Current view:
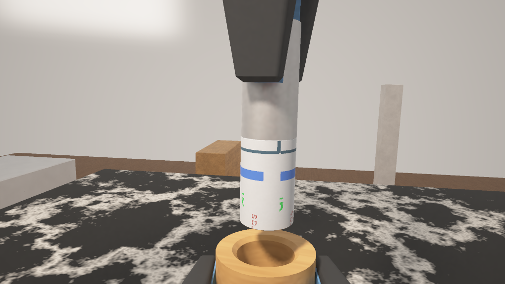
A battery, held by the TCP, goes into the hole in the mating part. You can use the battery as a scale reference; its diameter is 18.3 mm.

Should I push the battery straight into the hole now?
Yes. It's lined up and straight, so push it straight in.
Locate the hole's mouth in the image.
(265, 249)
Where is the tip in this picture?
(266, 220)
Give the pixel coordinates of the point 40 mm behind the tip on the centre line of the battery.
(269, 103)
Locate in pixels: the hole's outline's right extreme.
(294, 250)
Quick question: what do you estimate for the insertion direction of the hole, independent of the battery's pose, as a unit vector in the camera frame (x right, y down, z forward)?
[-0.02, 0.99, 0.16]
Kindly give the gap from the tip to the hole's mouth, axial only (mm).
10.6 mm
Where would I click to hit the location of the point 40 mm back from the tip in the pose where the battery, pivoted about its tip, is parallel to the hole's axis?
(269, 103)
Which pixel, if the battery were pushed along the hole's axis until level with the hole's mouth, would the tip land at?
(265, 249)
